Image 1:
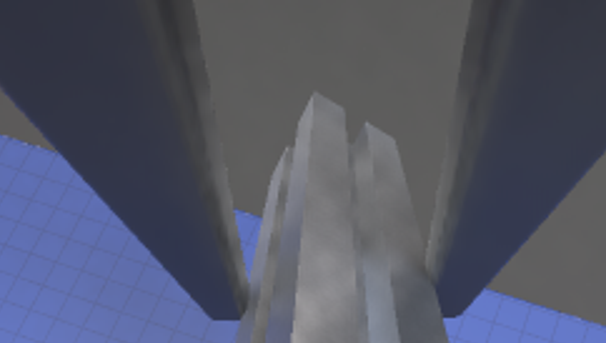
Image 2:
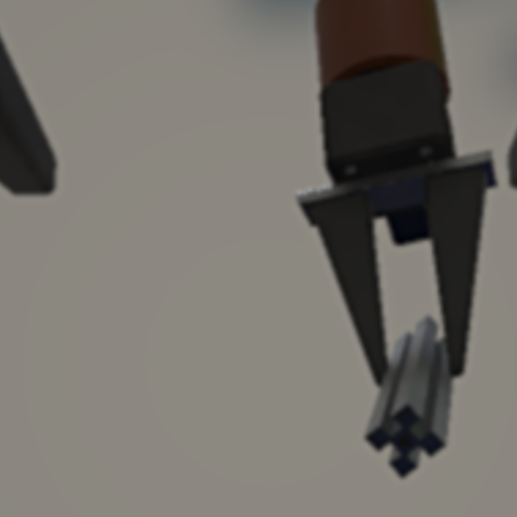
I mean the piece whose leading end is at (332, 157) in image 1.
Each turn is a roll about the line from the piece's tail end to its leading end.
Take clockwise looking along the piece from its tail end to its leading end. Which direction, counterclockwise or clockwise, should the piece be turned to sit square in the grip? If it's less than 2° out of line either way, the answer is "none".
Counterclockwise
